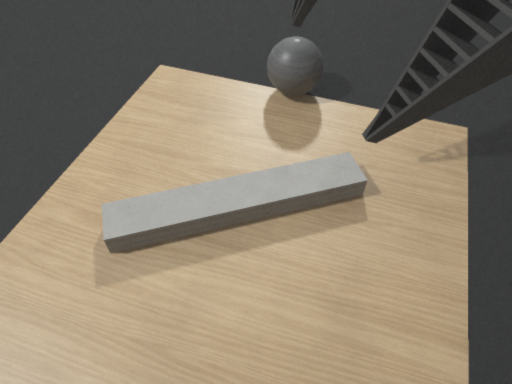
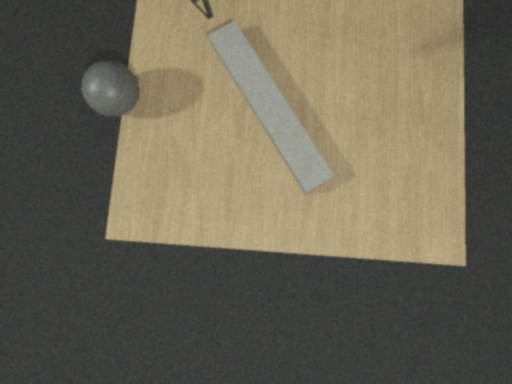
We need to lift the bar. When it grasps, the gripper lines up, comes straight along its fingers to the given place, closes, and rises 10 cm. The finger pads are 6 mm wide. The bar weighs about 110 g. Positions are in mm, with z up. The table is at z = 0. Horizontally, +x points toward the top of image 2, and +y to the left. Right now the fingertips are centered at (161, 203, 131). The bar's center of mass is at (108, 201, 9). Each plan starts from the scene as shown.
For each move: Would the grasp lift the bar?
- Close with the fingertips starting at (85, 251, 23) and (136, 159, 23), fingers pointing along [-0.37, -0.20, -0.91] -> No
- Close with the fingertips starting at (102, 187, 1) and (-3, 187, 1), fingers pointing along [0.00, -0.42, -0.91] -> No
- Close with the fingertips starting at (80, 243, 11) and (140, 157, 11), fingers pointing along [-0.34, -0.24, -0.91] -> Yes
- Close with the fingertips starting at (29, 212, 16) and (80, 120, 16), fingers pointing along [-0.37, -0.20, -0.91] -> Yes
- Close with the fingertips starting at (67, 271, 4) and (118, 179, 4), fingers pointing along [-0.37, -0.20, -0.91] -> Yes
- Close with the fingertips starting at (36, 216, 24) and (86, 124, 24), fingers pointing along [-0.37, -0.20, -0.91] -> No
